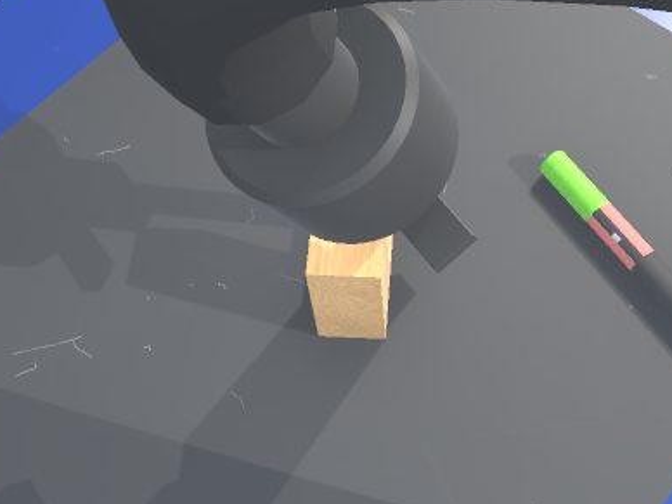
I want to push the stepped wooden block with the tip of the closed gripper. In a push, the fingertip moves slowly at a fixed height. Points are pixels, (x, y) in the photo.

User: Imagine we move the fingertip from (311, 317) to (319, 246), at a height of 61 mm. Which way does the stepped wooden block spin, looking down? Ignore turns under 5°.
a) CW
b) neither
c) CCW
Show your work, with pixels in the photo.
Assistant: In the photo, it goes mostly up.
The center of mass is at (352, 267). Projected to the push's height, it's at (348, 236).
The push's line passes left of the center of mass.
Pushing up, left of the center of mass, turns it clockwise.
Answer: a
